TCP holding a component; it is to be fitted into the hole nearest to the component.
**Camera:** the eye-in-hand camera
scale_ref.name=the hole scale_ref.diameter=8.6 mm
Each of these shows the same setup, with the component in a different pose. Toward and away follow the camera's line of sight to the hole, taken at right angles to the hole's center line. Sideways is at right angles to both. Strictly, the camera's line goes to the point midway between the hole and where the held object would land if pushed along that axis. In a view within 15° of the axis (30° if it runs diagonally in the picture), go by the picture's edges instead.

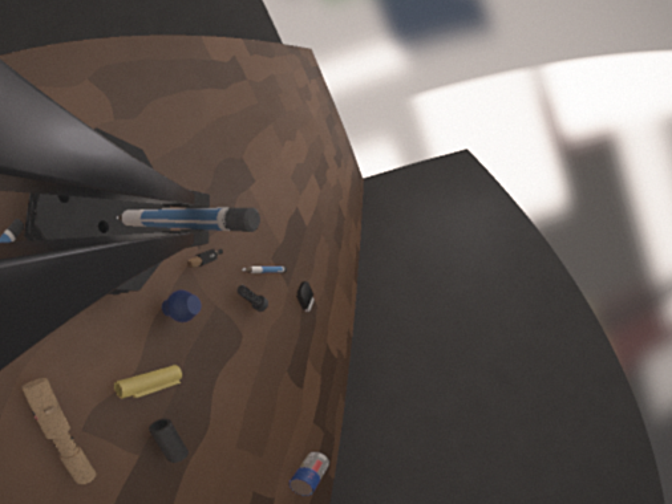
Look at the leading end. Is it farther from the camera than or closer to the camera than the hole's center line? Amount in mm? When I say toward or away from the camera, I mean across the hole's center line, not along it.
1.8 mm closer

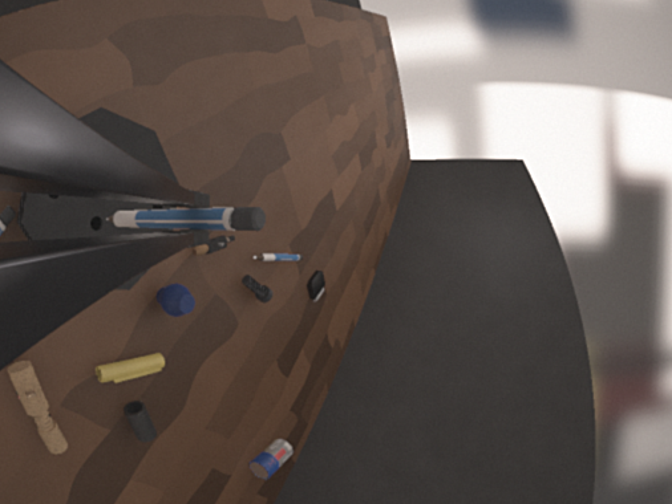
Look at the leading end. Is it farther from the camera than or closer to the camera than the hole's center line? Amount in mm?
2.1 mm farther
